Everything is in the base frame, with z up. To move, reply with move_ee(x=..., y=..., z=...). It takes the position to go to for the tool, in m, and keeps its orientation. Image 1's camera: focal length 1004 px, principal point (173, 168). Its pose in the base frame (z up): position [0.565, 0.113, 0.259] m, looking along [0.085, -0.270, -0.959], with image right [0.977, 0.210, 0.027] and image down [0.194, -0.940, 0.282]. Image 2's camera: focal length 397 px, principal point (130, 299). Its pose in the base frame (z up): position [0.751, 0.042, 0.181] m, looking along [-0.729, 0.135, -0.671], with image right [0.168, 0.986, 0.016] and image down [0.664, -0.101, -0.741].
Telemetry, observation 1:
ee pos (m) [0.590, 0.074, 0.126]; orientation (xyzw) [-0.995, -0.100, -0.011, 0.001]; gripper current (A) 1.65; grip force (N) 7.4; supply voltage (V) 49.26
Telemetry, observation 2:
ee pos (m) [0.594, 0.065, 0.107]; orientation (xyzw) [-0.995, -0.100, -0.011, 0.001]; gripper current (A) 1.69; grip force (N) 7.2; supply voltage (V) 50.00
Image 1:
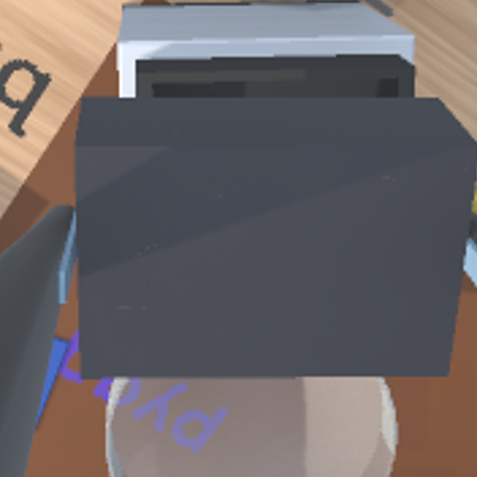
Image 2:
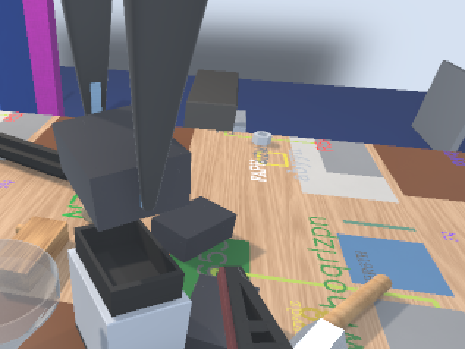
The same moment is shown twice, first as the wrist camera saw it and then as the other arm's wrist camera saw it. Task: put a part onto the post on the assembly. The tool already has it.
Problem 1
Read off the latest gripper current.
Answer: 1.69 A

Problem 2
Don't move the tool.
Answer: move_ee(x=0.594, y=0.065, z=0.107)

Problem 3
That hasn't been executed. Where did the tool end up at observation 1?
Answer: [0.590, 0.074, 0.126]

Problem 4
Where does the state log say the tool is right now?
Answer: [0.594, 0.065, 0.107]
